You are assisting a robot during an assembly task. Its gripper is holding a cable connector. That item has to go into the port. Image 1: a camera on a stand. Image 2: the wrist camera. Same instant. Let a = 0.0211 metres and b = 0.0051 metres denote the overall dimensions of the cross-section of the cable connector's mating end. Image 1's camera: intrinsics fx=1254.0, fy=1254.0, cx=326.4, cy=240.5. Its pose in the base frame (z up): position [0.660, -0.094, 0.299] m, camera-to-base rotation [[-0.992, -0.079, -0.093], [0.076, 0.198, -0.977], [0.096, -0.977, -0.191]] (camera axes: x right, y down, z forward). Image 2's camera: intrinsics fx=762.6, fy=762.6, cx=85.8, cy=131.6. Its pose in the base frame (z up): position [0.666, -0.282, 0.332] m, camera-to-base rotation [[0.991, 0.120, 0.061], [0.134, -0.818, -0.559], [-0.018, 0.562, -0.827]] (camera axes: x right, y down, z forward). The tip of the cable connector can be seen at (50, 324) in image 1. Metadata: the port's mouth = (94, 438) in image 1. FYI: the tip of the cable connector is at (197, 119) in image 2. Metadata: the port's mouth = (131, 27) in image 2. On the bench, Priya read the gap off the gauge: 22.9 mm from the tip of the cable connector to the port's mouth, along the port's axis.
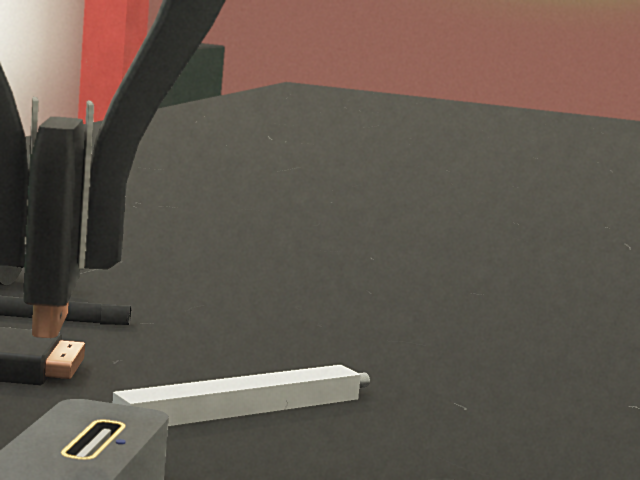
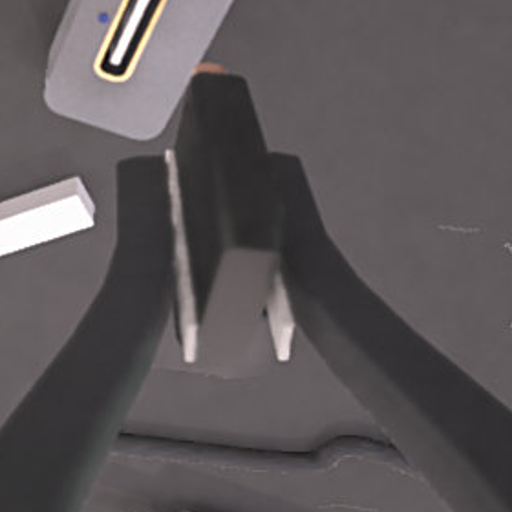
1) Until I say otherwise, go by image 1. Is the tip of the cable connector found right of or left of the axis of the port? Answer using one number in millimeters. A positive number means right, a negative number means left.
-10
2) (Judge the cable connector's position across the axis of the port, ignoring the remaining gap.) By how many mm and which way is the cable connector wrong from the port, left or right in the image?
10 mm left
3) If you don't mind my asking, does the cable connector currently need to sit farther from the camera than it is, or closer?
closer
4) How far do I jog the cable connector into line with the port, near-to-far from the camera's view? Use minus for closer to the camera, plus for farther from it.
-5 mm
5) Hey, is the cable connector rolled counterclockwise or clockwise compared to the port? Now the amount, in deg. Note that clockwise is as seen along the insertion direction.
counterclockwise, 14°
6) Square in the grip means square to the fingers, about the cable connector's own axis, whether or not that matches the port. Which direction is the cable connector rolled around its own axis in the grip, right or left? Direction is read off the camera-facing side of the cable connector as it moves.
left
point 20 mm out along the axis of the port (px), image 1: (100, 346)
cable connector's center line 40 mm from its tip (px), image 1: (61, 130)
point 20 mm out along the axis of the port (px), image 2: (135, 83)
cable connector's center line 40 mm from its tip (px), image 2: (231, 302)
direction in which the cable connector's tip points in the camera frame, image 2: [0.02, -0.56, 0.83]
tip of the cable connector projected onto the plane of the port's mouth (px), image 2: (184, 52)
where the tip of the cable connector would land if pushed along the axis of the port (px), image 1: (44, 429)
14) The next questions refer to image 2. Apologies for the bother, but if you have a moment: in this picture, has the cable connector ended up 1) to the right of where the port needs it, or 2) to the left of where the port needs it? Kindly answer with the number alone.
1
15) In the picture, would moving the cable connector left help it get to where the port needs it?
Yes
